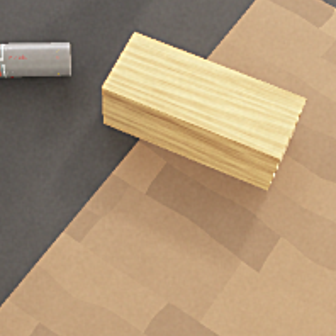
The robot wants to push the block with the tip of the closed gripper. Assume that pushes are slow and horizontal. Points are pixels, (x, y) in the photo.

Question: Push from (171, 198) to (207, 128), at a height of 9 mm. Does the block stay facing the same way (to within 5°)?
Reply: No.
